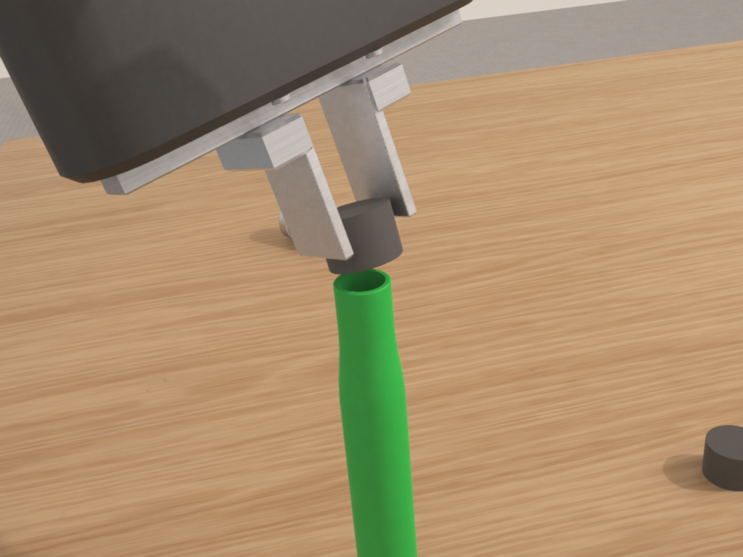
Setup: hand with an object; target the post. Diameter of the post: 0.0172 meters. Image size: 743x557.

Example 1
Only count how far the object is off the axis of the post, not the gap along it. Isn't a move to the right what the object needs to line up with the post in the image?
No
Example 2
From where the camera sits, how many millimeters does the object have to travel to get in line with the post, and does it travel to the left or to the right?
2 mm, to the left
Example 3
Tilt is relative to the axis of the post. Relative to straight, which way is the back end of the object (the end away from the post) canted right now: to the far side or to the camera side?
Far side
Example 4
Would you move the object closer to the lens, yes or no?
Yes
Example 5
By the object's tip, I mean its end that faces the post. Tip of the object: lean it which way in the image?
Left
